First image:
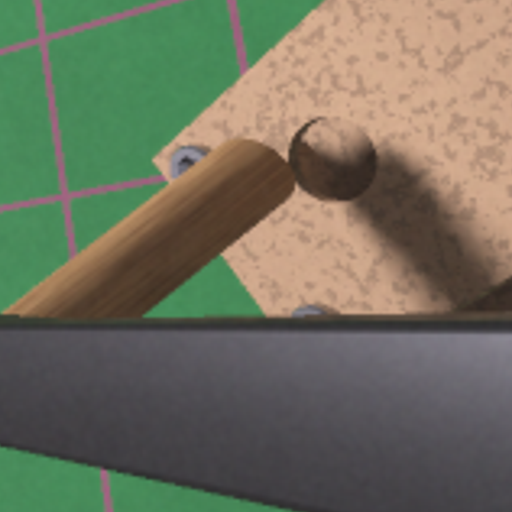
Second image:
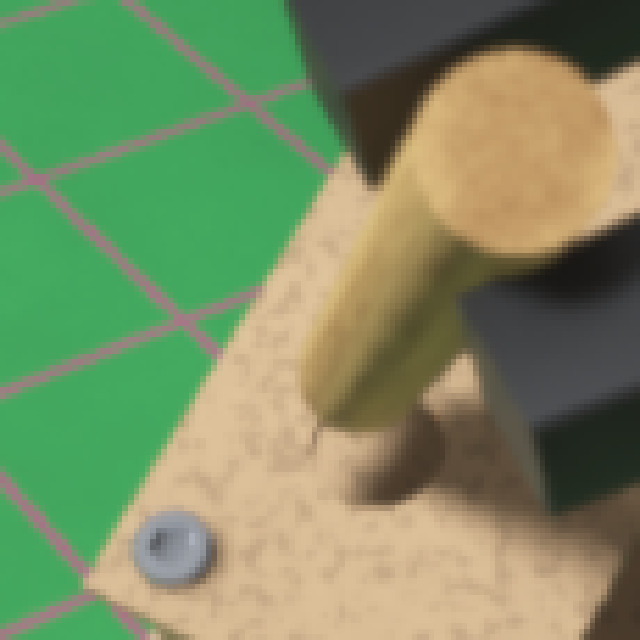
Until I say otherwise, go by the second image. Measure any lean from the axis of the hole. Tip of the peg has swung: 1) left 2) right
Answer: 1

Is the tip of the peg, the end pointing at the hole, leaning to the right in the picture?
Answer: No

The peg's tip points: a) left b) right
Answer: a

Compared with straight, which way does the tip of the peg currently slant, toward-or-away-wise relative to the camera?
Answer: Away from the camera
